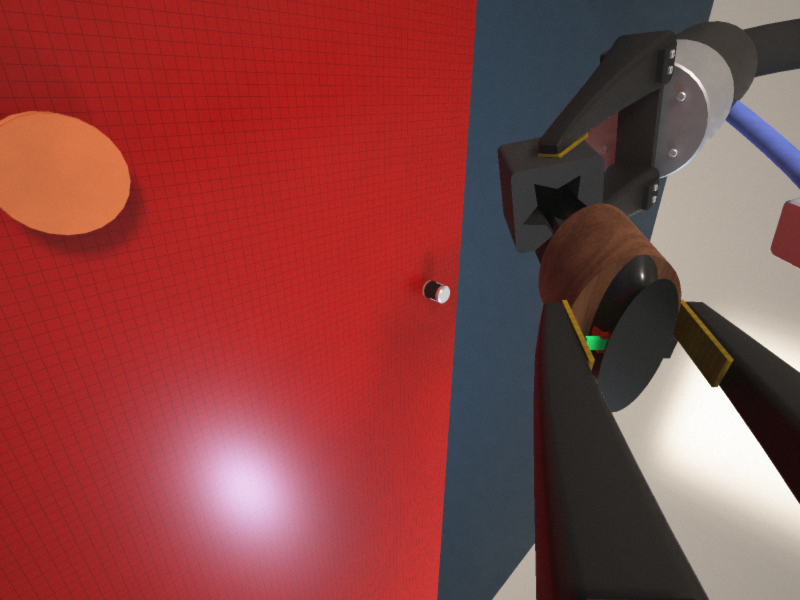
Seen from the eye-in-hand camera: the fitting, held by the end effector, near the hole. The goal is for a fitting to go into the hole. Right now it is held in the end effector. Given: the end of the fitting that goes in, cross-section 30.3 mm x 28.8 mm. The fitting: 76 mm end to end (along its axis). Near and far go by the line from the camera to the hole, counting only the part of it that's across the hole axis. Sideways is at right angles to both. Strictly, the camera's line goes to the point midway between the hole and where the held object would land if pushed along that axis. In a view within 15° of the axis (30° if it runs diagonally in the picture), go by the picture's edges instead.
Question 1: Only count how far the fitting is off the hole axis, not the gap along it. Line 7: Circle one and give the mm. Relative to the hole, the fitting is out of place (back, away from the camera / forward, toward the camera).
Back, away from the camera, 6.2 mm
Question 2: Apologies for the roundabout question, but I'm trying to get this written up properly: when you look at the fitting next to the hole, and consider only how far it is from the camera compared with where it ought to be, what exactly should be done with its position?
Move it closer to the camera
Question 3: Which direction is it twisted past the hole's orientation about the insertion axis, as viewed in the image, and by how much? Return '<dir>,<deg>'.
clockwise,11
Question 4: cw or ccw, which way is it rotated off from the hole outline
cw
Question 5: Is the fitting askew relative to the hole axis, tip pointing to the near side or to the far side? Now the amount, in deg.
0 degrees
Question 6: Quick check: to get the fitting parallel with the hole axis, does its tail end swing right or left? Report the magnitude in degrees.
0 degrees
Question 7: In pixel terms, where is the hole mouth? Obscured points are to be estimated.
(557, 208)
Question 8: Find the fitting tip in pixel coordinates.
(568, 240)
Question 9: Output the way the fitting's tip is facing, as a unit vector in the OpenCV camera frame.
[0.03, -0.59, 0.81]
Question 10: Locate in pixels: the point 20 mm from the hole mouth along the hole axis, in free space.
(568, 226)
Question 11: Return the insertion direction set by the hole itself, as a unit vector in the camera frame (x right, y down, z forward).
[0.03, -0.59, 0.81]
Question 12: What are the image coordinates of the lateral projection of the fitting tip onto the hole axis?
(569, 227)
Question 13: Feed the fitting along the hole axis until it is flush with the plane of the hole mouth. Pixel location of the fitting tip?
(557, 220)
